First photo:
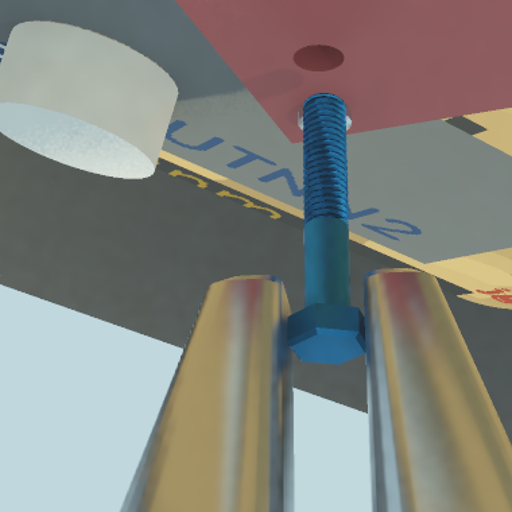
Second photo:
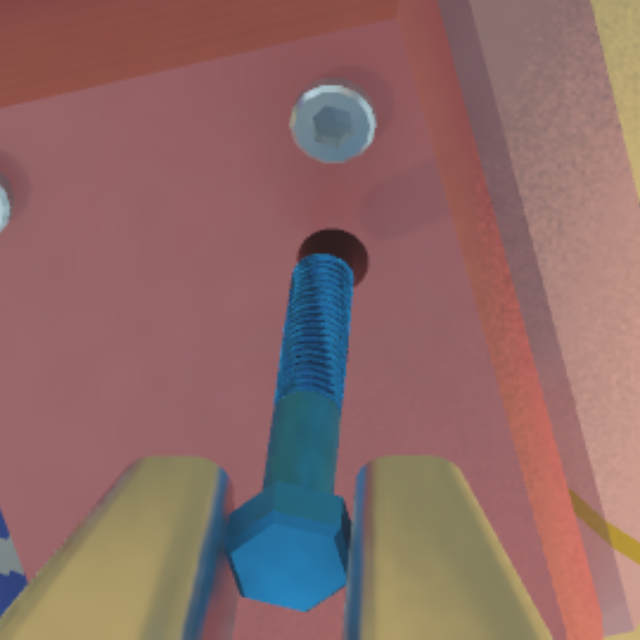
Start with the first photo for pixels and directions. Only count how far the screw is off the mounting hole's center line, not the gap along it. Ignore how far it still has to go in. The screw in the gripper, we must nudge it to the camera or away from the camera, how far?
To the camera, 1.0 mm.
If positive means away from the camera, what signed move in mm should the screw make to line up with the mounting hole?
-1.0 mm
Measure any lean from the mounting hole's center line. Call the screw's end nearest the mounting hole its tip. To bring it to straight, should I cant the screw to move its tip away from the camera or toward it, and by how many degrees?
Tip toward the camera, 9°
